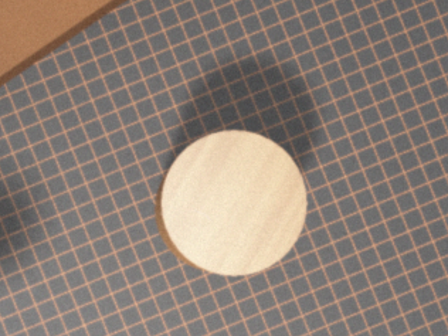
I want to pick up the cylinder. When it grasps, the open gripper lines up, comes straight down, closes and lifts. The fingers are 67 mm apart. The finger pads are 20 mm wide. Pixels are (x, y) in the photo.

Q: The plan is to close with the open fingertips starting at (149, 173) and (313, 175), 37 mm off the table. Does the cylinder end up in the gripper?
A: Yes
